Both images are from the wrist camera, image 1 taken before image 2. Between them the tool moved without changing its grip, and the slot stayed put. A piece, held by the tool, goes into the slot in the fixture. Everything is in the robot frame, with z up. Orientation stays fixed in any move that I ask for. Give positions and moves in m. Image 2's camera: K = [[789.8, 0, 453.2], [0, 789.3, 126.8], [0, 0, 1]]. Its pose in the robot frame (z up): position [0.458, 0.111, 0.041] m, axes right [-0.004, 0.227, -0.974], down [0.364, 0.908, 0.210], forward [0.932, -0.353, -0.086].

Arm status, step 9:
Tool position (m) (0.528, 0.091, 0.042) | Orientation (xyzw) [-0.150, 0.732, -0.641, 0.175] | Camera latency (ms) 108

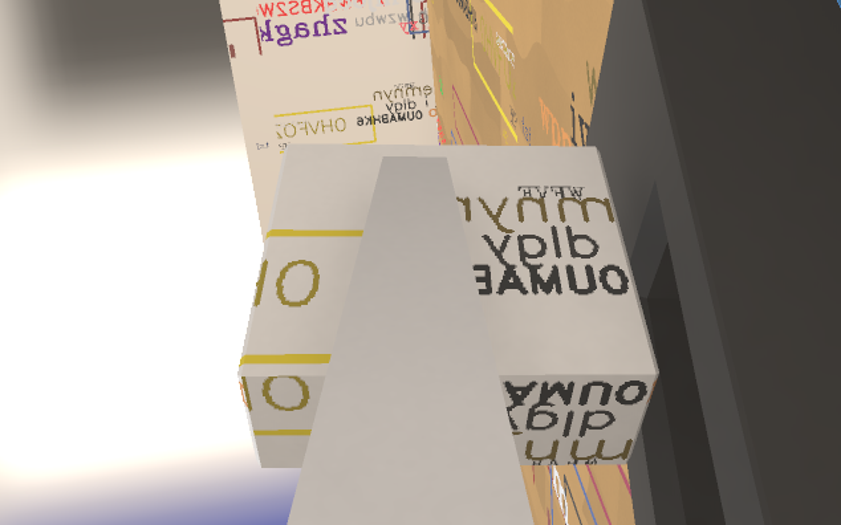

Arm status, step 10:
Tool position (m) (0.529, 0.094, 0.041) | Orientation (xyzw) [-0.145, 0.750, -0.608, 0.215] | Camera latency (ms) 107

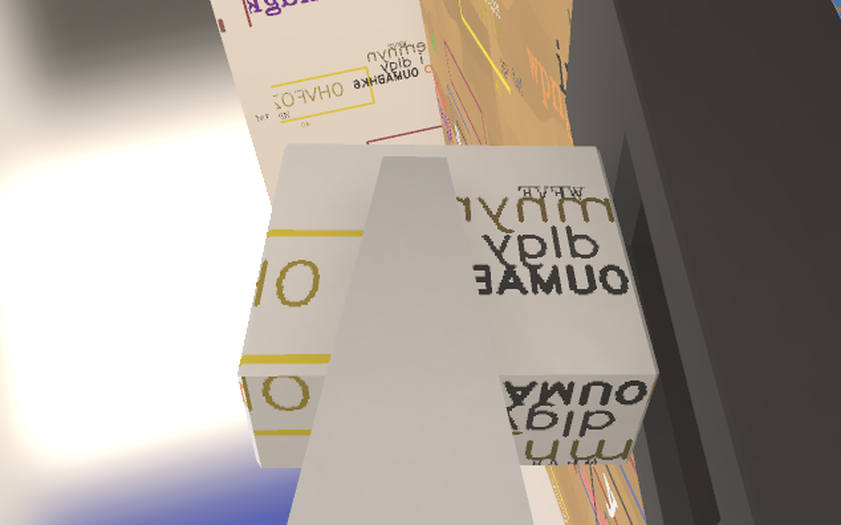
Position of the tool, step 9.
(0.528, 0.091, 0.042)

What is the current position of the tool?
(0.529, 0.094, 0.041)

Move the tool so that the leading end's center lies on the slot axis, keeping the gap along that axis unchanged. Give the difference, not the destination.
(-0.001, 0.005, 0.001)

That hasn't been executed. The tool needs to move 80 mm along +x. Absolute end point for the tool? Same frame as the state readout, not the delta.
(0.609, 0.094, 0.041)
